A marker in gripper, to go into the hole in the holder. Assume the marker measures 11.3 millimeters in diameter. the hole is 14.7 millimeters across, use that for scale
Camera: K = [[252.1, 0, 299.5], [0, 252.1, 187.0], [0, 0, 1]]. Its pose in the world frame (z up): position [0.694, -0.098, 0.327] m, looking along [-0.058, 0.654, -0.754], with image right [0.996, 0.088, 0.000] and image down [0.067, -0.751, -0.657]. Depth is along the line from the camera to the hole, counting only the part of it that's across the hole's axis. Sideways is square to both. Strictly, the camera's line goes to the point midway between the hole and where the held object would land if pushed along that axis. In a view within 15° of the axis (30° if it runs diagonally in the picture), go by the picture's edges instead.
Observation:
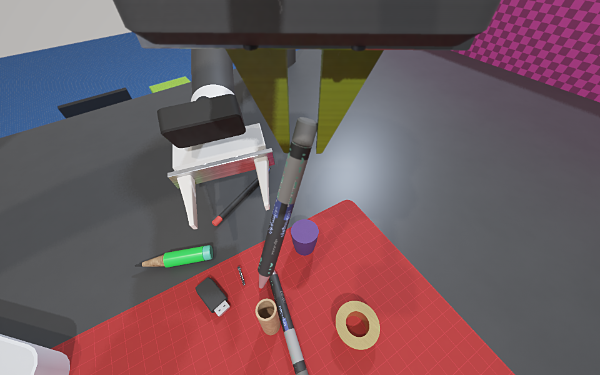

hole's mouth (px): (265, 309)
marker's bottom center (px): (259, 291)
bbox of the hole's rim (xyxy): [257, 300, 274, 318]
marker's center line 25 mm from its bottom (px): (266, 266)
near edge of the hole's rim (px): (268, 317)
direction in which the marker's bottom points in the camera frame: [-0.26, 0.86, 0.44]
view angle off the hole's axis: 17°

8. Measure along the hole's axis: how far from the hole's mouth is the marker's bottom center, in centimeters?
Can't tell exactly at this size: roughly 4.2 to 6.8 cm. A closer look would help.
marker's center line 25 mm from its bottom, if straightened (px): (255, 278)
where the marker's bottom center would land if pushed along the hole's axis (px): (266, 310)

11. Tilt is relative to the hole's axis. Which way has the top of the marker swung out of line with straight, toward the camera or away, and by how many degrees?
Away from the camera, 14°

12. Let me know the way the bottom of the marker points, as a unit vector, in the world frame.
[-0.23, -0.38, -0.89]

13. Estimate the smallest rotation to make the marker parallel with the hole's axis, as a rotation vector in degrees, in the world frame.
[23, -14, 0]

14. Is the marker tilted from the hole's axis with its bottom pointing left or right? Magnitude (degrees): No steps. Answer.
23° left

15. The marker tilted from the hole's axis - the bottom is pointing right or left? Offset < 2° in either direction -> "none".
left
